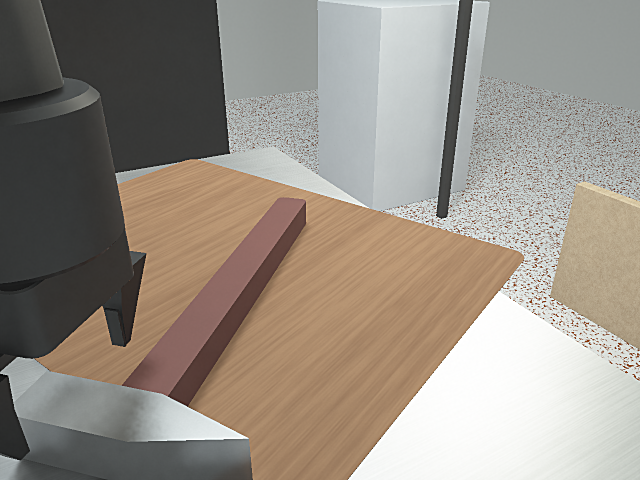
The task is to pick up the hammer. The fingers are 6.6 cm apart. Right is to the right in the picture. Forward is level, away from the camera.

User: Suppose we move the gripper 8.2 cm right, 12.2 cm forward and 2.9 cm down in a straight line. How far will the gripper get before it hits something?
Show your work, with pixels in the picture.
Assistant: Path of the gripper's tip: (76, 391) to (279, 294)
Height above the table: 3.1 cm to 0.2 cm
After 1.8 cm, a finger hits the hammer at (70, 428).
Answer: About 1.8 cm
